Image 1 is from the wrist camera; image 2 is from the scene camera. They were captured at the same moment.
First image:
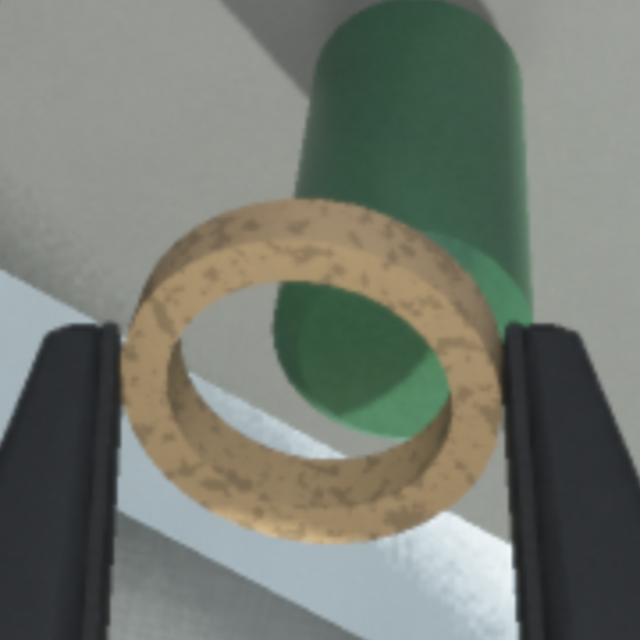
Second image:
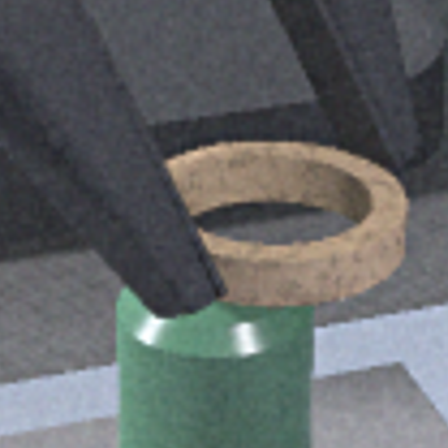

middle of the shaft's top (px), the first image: (401, 355)
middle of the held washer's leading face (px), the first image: (317, 351)
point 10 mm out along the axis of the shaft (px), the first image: (395, 452)
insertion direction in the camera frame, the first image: [0.10, -0.42, 0.90]
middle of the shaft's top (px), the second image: (215, 286)
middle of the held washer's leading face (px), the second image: (271, 245)
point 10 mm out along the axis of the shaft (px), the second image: (215, 194)
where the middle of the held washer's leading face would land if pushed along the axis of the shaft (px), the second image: (271, 270)
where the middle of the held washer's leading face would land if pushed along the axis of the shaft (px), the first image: (320, 326)
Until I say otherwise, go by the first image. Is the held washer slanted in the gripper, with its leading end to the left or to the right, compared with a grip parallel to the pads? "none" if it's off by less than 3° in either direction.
right
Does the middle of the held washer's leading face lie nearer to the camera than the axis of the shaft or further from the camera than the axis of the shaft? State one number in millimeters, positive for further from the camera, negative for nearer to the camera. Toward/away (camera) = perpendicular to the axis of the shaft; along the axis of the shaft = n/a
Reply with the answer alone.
-1.8
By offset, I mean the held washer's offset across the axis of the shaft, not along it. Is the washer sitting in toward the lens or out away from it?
in
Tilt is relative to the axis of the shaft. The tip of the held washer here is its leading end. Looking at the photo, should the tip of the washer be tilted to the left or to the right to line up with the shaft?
To the left.
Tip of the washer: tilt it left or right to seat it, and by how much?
Left by 2°
